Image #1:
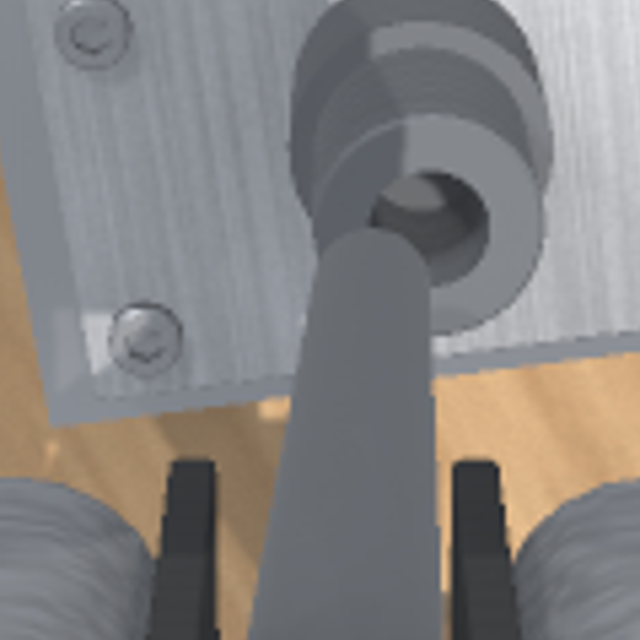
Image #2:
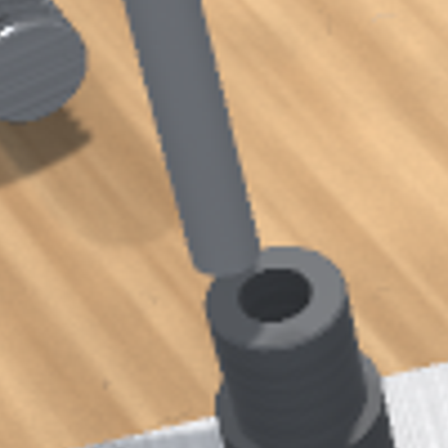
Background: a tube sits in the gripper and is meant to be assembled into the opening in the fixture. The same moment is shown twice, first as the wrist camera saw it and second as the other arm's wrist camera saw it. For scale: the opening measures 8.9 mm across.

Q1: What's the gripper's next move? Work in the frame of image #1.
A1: Tilt the tube's tail end 10° away from the viewer, pivoting on its tip. Shift the tube 4.4 mm to the right and 0.8 mm toward the viewer. Then guide it straight in.
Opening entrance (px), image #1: [429, 229]
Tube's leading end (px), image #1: [371, 286]
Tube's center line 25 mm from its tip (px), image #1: [365, 363]
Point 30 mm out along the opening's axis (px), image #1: [445, 388]
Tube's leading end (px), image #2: [226, 255]
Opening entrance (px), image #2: [275, 295]
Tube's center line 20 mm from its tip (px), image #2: [189, 110]
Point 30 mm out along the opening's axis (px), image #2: [231, 108]
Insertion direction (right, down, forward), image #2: [0.04, 0.61, 0.79]
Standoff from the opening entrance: 8.7 mm
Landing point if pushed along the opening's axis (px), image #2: [239, 306]
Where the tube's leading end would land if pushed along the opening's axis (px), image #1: [369, 244]
